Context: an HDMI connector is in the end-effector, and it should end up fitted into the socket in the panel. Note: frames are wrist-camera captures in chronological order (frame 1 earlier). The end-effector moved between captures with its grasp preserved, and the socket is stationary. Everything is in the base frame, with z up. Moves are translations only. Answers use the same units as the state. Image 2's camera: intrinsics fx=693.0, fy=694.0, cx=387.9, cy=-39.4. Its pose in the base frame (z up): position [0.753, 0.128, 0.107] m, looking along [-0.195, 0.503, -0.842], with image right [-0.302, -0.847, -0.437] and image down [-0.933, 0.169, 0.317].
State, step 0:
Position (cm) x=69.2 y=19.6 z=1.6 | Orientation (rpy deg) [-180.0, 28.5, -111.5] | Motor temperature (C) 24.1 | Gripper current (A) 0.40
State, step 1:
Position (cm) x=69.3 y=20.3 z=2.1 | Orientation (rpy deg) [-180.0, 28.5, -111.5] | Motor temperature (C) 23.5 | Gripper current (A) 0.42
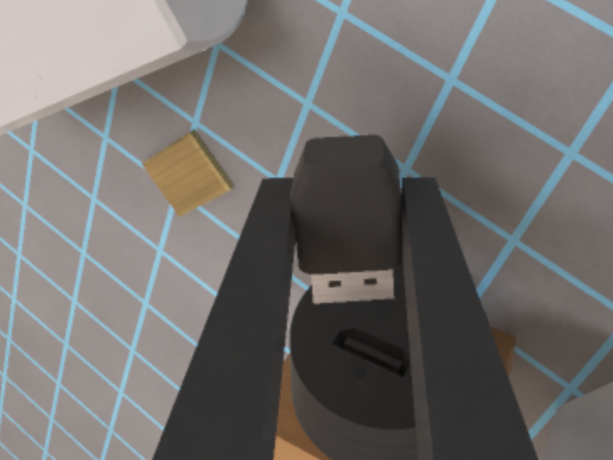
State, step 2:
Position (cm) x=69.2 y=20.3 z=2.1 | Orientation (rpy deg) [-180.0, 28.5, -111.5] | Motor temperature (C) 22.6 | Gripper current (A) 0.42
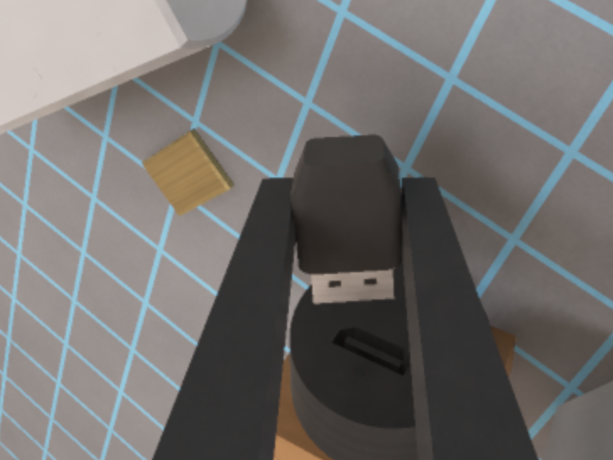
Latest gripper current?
0.42 A
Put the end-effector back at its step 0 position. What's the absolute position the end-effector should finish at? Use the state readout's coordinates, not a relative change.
x=69.2 y=19.6 z=1.6
